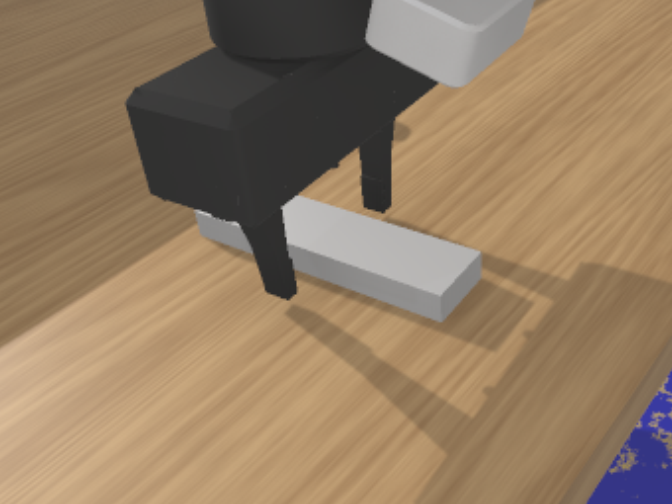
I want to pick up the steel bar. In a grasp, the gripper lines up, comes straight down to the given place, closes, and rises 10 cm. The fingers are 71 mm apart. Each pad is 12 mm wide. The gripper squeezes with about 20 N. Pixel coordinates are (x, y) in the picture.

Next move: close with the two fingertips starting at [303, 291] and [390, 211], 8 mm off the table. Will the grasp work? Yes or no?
Yes
